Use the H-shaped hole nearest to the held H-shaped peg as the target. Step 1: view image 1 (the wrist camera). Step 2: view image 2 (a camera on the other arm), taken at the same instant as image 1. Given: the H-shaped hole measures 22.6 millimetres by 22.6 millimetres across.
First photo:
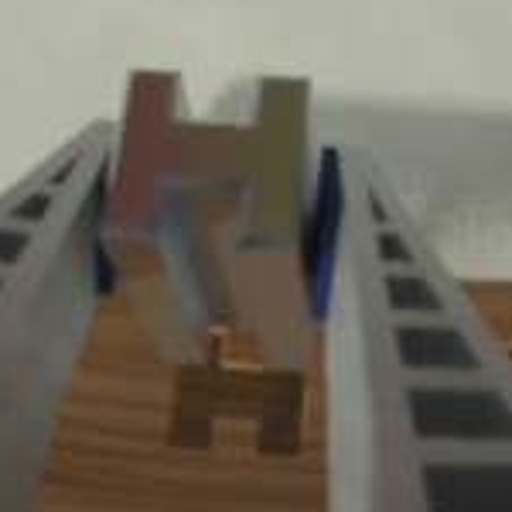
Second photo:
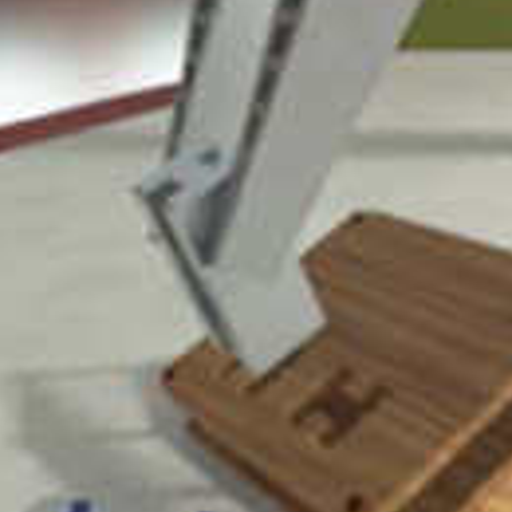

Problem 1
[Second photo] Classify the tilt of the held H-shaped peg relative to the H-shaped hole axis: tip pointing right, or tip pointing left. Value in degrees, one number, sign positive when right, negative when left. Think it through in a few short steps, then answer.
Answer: Tip at (269, 336)
50 mm back along its center line: (191, 178)
If it were straight, that would be at (176, 179)
The difference has a component of 13.3 px right
At about 4.29 px/mm, that's 13.3 / 4.29 = 3.1 mm
Its back end leans asin(3.1 / 50) = 4° that way, so its tip points left
Final answer: -4

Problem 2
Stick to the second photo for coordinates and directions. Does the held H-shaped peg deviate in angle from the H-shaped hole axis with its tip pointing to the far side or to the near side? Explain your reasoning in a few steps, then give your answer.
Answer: If it were straight, the held H-shaped peg would be seen about 58° from end-on
It's seen about 54° from end-on
Its back end leans 58 - 54 = 4° to the near side, so its tip points to the far side
Final answer: far side

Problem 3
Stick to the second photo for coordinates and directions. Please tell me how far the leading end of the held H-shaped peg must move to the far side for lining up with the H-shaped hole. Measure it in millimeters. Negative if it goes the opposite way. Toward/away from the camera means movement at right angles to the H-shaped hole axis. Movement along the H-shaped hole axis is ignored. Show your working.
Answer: The second photo: tip at (269, 336), H-shaped hole at (334, 404)
The first photo: tip at (244, 303), H-shaped hole at (240, 391)
Let g be the gap along the axis, d the offset away from the second photo's camera, and s the offset to the right in the second photo
s ≈ -5.7 mm
In the second photo it looks 22.8 mm out along the axis: 0.8 g + 0.6 d + 0.01 s = 22.8
In the first photo it looks 0.5 mm across the axis (right is positive): 0.92 d - 0.39 s = 0.5
Solving: g = 30.0 mm, d = -1.9 mm
Final answer: +1.9

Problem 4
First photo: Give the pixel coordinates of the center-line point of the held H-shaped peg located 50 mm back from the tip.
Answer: (208, 158)

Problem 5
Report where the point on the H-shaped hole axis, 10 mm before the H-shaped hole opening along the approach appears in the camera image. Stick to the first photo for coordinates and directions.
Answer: (240, 375)

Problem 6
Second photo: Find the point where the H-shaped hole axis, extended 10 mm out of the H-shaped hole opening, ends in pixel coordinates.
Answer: (318, 377)

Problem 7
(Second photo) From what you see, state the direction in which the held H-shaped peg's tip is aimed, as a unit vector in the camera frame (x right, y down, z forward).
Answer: [0.38, 0.80, 0.47]

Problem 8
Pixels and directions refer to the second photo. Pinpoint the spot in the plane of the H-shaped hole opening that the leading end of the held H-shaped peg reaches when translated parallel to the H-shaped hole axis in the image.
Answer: (318, 419)

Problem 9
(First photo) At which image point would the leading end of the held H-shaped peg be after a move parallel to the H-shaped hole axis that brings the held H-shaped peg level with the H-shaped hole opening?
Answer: (243, 360)

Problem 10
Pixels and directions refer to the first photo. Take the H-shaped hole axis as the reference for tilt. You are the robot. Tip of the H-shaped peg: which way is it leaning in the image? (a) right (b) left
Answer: a

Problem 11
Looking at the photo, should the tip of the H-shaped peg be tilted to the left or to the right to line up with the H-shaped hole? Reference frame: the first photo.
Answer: To the left.
